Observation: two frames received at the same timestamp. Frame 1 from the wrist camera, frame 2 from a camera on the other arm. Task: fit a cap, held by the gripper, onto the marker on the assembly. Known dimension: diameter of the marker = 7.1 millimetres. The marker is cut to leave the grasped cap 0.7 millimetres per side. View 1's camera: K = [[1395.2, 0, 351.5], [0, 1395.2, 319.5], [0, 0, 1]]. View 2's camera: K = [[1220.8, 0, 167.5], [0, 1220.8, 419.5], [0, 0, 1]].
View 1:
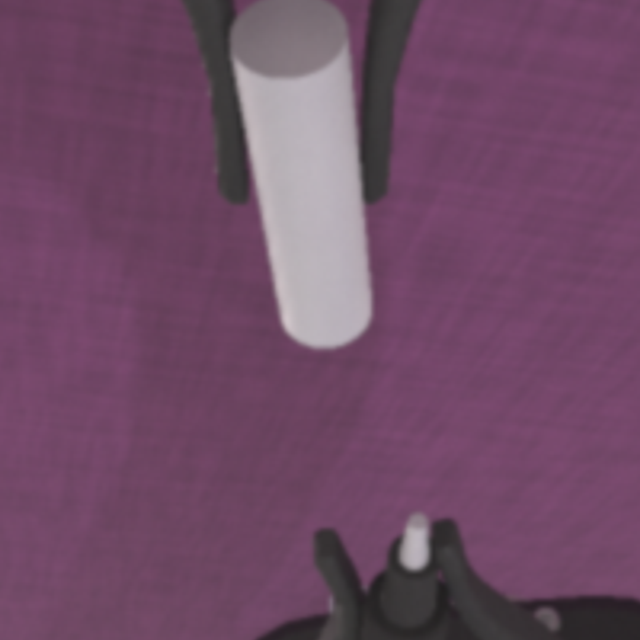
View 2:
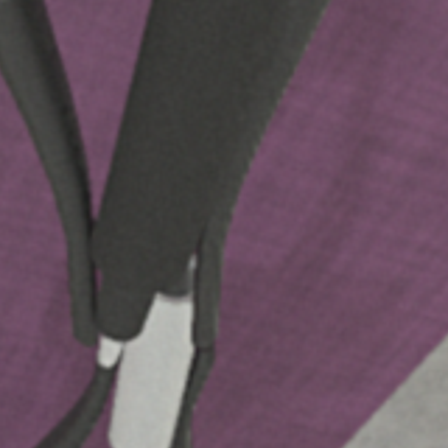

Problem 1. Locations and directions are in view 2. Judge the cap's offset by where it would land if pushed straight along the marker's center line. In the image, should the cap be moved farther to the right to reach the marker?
No
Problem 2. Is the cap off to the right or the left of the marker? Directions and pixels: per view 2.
It's off to the right.
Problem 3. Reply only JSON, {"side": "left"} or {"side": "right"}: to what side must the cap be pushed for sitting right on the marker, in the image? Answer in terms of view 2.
{"side": "left"}
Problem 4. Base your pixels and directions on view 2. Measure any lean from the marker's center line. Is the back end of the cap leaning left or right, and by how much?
Right, 5°
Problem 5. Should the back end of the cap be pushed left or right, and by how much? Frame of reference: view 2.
Left, 5°
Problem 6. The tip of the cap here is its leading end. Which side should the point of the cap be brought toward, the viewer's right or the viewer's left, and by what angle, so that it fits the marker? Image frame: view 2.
The viewer's right, 5°
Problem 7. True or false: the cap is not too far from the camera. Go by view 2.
False
